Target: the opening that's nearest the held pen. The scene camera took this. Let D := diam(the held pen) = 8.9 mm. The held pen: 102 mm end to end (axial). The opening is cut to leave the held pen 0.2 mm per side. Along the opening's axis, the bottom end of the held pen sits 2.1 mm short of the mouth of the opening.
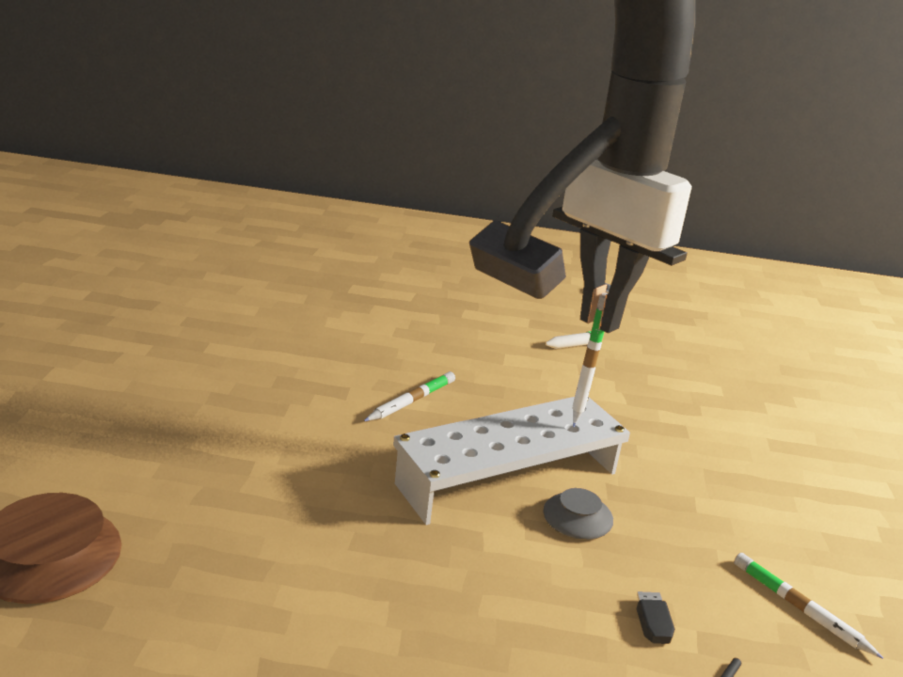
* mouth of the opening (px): (572, 428)
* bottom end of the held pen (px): (573, 426)
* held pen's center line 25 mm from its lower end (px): (581, 395)
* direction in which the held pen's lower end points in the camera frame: [-0.16, 0.89, 0.42]
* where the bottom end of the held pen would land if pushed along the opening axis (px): (573, 428)
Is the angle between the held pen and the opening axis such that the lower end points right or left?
left
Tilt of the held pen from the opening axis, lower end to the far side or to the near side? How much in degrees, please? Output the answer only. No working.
3 degrees to the near side
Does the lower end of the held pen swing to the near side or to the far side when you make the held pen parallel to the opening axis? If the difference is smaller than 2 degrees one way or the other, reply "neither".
far side
